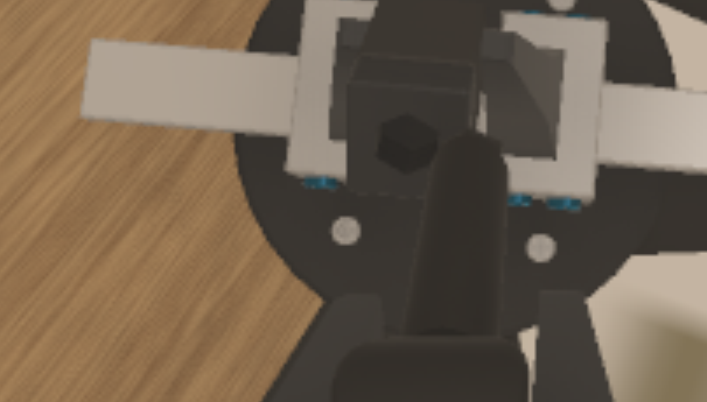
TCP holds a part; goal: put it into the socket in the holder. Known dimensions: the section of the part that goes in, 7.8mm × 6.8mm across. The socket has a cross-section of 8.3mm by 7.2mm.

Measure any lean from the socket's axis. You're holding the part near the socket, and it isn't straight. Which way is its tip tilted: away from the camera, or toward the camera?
away
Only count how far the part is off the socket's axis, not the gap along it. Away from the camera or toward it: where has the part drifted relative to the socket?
Toward it
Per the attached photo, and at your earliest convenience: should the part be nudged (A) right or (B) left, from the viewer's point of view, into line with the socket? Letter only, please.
B
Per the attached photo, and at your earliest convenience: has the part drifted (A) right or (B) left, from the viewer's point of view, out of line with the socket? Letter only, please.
A
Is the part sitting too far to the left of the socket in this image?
No
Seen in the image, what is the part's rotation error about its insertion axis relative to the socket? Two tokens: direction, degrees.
anticlockwise 6
